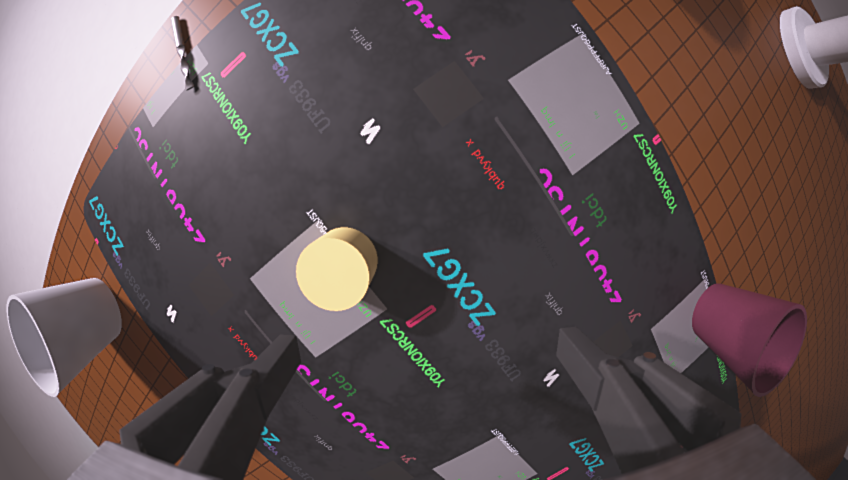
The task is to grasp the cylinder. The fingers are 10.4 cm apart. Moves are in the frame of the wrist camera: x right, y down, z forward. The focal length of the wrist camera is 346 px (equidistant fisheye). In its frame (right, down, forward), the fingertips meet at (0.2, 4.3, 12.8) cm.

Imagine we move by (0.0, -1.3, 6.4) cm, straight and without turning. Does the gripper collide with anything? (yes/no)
yes
